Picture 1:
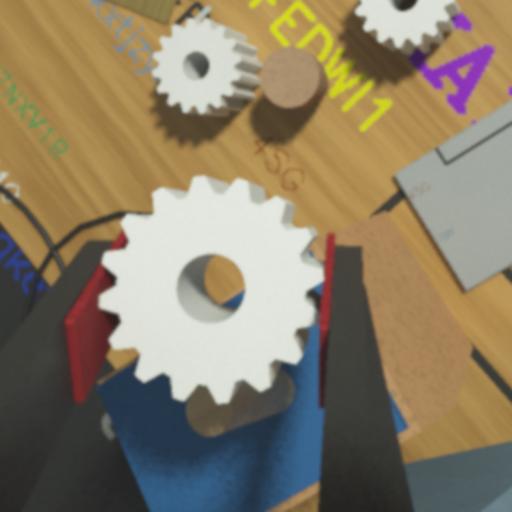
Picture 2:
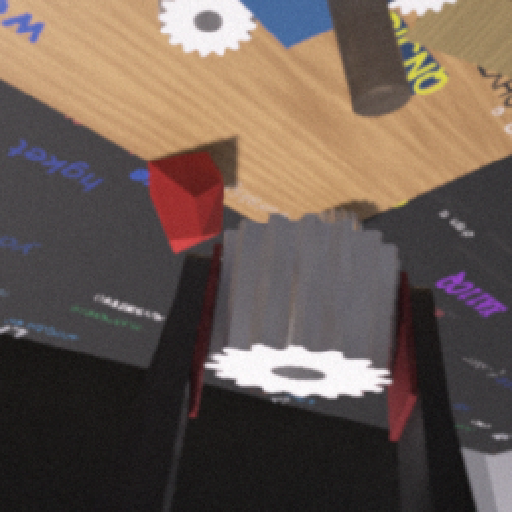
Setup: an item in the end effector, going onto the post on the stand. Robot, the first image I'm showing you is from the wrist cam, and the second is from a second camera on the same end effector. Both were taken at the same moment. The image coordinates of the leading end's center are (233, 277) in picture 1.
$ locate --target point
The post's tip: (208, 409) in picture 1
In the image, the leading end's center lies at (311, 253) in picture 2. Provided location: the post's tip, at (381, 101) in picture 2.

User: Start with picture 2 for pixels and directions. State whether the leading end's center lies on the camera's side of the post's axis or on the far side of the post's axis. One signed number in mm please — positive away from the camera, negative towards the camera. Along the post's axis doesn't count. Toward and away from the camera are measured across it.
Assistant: 20.7

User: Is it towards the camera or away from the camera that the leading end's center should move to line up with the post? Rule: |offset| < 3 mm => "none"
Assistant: towards

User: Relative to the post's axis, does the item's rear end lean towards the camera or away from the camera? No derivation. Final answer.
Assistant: towards

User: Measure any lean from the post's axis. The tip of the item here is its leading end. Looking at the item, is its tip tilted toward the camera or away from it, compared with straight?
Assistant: away

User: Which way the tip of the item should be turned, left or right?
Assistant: It should be turned to the left.

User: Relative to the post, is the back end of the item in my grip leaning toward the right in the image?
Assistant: No

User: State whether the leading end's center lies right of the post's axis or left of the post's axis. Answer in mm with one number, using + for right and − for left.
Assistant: -17.5

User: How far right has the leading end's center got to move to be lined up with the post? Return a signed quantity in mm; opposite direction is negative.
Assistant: 17.5

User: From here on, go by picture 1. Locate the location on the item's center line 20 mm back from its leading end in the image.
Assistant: (214, 286)

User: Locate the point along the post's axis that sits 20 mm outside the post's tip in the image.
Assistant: (152, 426)

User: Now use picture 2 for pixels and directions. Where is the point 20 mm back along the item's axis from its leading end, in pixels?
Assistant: (300, 358)

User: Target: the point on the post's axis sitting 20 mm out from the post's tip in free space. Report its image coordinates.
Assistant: (411, 218)

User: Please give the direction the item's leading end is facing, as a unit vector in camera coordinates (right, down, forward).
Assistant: [0.08, -0.94, 0.34]

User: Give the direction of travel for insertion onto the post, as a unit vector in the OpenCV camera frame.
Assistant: [-0.21, -0.95, 0.21]

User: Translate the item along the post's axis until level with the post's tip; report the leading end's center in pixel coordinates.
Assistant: (294, 177)

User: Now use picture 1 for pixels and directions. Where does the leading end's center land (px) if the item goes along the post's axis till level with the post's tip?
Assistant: (269, 278)

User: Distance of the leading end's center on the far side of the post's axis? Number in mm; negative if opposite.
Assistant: -15.5

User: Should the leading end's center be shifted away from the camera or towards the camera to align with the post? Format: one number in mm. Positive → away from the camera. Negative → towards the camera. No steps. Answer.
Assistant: 15.5

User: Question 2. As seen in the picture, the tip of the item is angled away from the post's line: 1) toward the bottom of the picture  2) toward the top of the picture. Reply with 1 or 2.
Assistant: 2

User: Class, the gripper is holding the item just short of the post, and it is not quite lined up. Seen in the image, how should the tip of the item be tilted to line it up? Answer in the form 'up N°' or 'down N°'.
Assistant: down 7°
